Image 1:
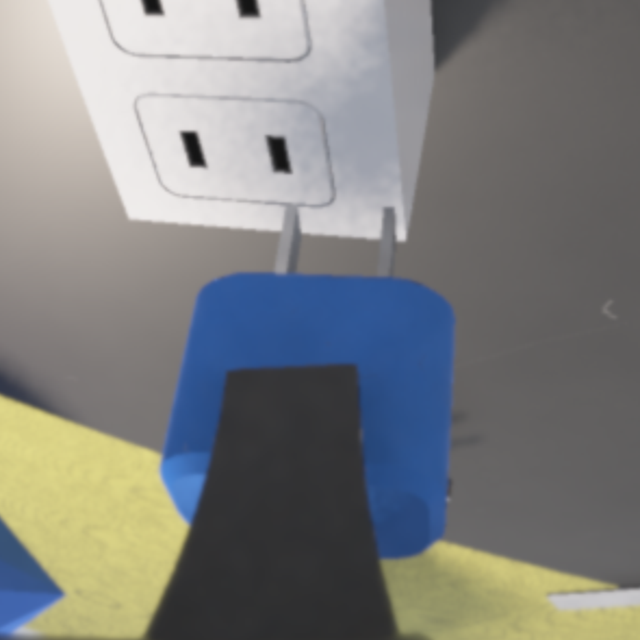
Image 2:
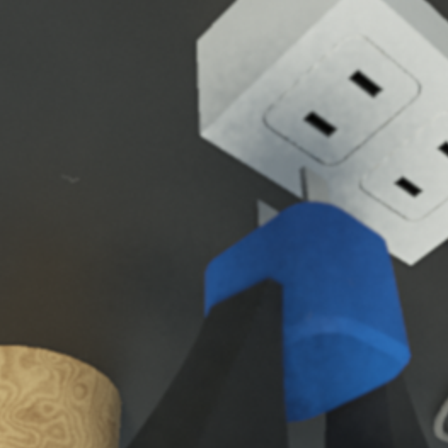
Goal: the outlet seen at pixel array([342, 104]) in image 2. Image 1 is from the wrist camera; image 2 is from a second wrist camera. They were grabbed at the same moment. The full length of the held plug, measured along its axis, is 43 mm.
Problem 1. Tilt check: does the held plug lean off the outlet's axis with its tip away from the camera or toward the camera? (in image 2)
toward
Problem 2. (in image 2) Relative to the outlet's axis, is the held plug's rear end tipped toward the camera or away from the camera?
away
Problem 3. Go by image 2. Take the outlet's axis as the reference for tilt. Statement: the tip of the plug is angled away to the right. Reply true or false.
true
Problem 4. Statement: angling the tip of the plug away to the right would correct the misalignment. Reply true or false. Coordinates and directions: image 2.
false
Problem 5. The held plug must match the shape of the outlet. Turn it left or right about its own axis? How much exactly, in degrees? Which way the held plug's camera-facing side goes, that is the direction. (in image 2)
2° left
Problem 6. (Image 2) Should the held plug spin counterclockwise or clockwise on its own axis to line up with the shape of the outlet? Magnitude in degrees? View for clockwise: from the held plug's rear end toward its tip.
2° counterclockwise
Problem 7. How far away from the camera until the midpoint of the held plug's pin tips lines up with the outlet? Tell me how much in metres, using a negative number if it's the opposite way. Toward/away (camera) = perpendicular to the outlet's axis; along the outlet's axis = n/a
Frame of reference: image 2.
-0.0097
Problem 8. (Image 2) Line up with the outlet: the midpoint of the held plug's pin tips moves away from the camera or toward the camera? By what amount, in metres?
0.0097 m toward
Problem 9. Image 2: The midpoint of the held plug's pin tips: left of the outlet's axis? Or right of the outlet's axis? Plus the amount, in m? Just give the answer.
0.0143 m left
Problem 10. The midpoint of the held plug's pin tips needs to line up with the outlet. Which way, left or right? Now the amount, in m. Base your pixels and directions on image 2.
0.0143 m right
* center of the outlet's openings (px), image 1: (235, 152)
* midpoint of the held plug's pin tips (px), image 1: (342, 218)
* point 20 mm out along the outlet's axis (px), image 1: (198, 264)
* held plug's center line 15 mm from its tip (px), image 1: (330, 313)
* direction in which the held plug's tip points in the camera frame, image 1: [0.12, -0.73, 0.67]
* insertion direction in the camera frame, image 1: [0.20, -0.73, 0.66]
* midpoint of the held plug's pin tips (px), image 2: (289, 190)
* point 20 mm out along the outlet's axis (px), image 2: (363, 169)
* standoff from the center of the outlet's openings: 0.0105 m
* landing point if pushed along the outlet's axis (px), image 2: (283, 156)
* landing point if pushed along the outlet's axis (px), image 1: (355, 160)
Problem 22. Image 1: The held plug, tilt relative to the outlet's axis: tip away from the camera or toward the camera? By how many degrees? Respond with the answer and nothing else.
1° away
